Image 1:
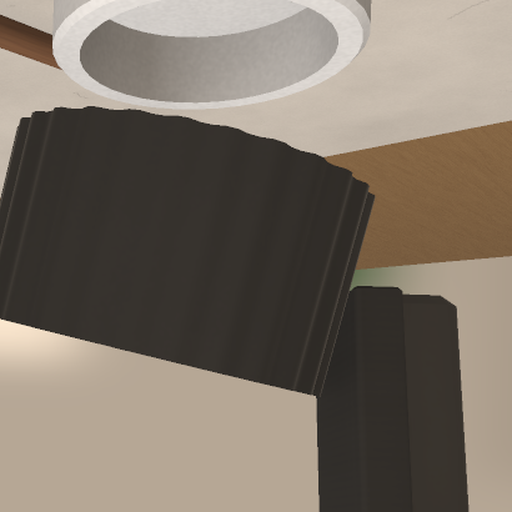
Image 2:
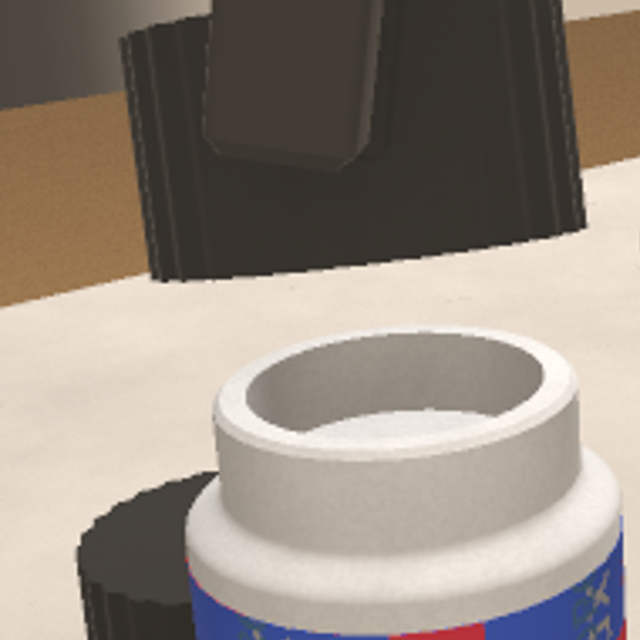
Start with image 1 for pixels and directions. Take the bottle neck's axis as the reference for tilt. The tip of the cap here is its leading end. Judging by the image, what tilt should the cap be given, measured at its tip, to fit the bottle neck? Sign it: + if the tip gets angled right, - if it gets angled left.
-13°

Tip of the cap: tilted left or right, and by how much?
Right by 13°

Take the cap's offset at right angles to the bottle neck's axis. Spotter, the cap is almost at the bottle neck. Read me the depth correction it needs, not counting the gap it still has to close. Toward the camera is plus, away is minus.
+1.7 mm

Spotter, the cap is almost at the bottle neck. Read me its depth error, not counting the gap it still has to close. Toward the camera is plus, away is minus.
-1.7 mm

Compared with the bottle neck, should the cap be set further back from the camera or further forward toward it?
Further forward

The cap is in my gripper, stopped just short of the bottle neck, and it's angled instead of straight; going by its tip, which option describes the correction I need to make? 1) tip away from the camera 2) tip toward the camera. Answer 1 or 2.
1

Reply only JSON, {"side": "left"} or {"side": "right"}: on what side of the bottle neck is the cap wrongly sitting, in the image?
{"side": "left"}
